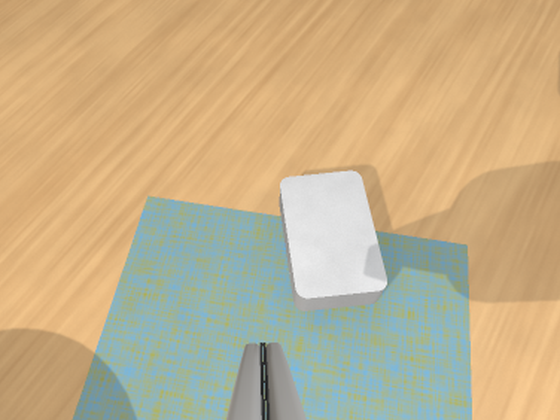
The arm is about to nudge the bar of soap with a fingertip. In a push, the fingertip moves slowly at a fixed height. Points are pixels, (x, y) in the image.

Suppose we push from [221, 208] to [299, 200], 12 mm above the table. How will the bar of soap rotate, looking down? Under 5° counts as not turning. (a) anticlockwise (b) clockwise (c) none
b
